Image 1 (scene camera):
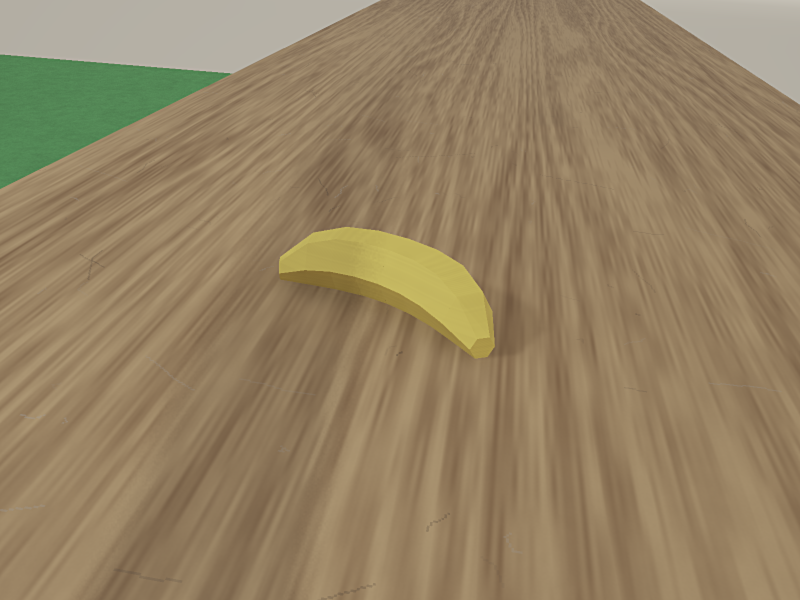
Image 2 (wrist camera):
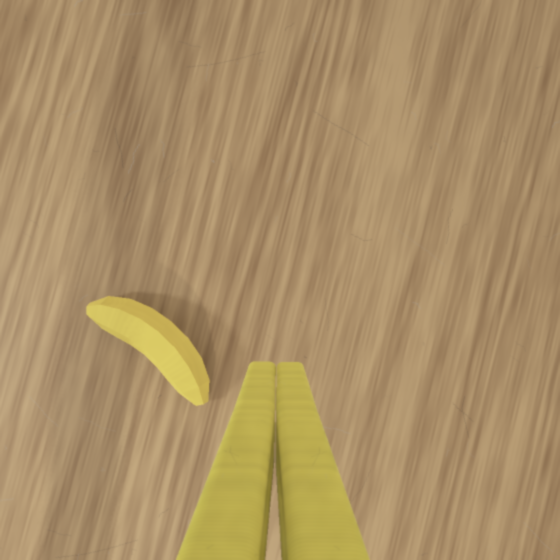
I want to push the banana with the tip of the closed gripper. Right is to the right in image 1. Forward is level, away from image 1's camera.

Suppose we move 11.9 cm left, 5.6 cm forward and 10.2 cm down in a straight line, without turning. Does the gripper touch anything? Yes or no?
No
